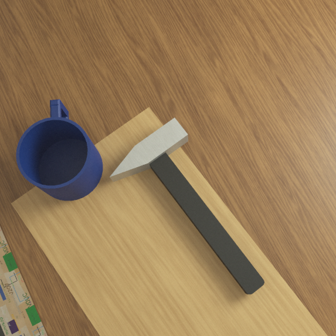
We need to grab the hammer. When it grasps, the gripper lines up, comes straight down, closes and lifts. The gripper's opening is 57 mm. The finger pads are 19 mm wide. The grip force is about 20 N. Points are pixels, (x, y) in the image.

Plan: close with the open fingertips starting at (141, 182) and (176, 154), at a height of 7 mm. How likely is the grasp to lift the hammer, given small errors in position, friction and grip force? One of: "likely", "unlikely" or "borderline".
unlikely
